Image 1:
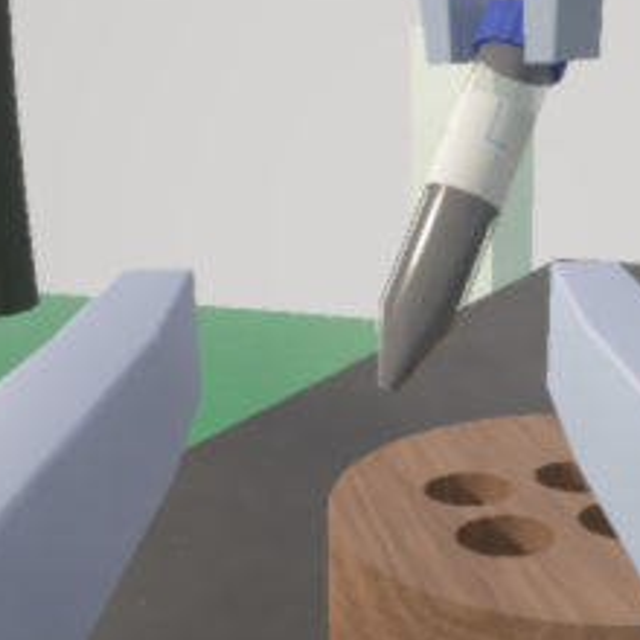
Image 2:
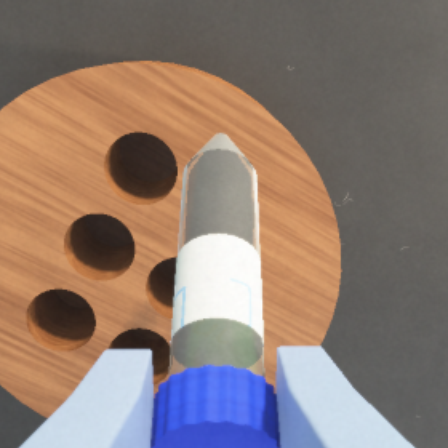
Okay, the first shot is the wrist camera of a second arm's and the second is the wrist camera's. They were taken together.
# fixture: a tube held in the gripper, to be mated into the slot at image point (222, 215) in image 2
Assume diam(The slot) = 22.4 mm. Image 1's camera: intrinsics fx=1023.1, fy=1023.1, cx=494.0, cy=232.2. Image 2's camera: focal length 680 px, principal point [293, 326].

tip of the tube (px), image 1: [388, 391]
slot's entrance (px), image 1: [468, 488]
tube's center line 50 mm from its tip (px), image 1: [467, 187]
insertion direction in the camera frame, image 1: [-0.01, 0.99, 0.12]
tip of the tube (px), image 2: [220, 140]
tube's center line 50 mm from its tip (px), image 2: [218, 275]
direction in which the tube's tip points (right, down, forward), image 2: [-0.06, -0.77, 0.64]
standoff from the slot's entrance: 3.03 cm
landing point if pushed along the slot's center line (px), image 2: [218, 128]
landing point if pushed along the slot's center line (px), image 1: [388, 522]
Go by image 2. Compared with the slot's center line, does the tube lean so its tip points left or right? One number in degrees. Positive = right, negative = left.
+3
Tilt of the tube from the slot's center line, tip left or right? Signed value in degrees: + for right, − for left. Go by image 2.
+3
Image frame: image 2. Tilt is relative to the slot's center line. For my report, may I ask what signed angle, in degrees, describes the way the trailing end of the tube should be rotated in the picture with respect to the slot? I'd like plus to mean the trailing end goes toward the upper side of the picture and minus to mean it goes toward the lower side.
+28°
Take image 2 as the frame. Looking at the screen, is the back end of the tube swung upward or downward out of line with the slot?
downward
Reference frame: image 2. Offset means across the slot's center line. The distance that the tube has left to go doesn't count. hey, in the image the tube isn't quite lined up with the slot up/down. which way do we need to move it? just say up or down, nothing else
down
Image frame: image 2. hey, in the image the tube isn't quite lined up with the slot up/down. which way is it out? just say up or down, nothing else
up
